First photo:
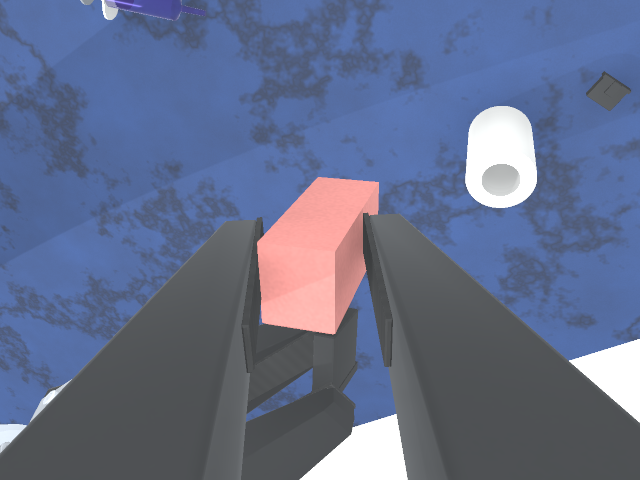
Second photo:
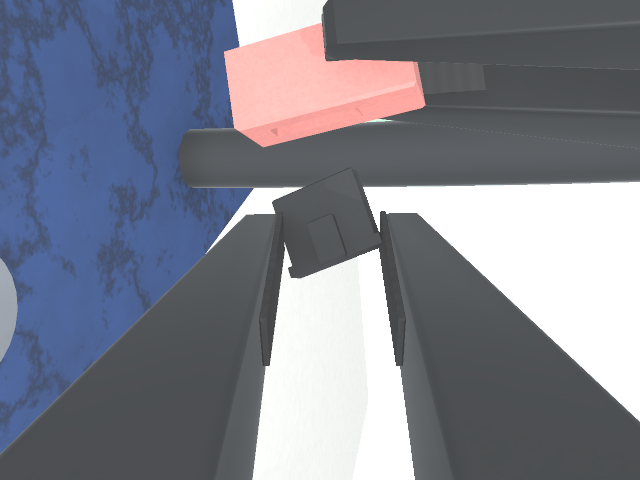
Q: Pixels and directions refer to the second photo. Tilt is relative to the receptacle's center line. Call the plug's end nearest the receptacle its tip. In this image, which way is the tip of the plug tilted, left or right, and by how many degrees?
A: Left, 10 degrees

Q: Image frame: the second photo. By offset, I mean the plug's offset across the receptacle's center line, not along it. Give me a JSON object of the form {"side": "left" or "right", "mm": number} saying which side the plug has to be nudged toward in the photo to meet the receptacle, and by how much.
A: {"side": "right", "mm": 2.3}

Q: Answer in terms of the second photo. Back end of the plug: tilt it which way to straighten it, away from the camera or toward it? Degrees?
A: Away from the camera, 2°

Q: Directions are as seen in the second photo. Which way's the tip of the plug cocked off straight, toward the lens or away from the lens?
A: Away

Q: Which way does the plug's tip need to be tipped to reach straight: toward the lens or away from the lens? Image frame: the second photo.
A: Toward the lens, by 2°.

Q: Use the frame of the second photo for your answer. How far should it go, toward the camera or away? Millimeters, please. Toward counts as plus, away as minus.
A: +1.7 mm

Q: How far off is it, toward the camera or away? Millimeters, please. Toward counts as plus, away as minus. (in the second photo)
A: -1.7 mm
